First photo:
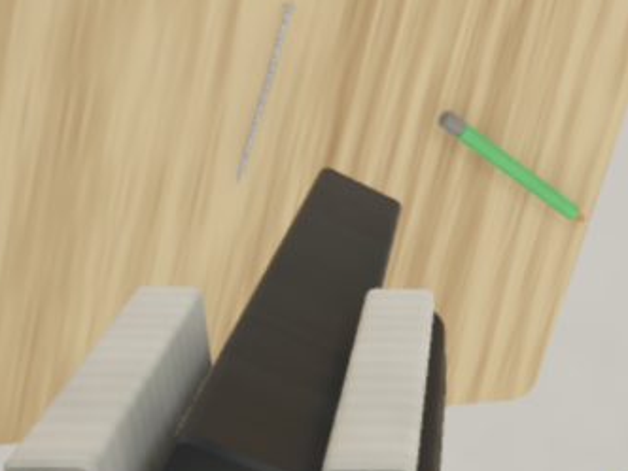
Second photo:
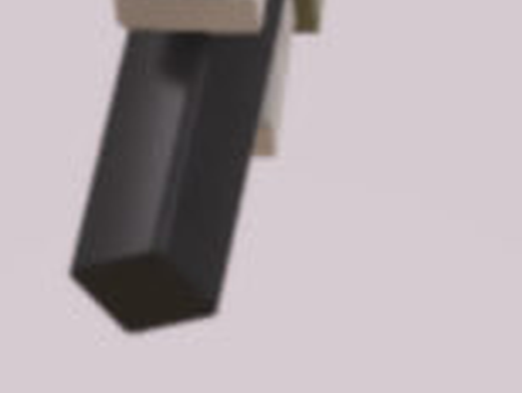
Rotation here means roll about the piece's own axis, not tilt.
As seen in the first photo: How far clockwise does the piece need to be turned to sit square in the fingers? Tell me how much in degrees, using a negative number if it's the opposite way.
-27.7

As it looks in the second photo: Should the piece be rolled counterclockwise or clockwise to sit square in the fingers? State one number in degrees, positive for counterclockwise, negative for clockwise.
-27.7

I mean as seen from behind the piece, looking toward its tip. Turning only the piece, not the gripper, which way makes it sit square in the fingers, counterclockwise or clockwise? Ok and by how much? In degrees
counterclockwise, 27.7 degrees

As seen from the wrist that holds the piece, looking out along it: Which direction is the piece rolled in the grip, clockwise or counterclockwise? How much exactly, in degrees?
clockwise, 27.7 degrees
